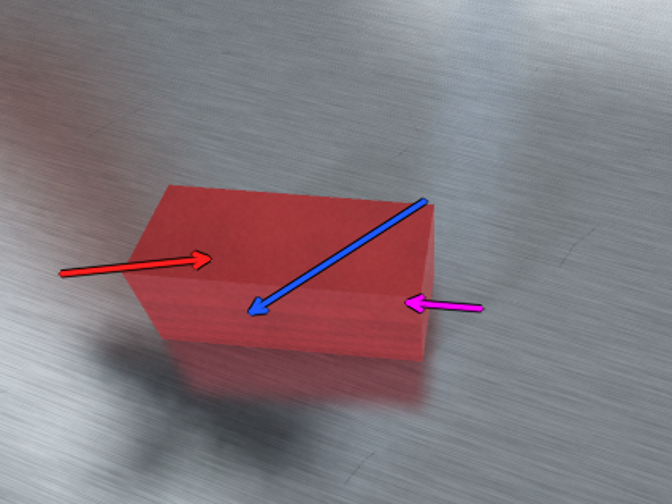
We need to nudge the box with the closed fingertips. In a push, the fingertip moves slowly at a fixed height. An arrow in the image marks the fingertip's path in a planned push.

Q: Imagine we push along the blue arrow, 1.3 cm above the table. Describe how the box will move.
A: It slides, and turns clockwise by about 20° (seen from above).
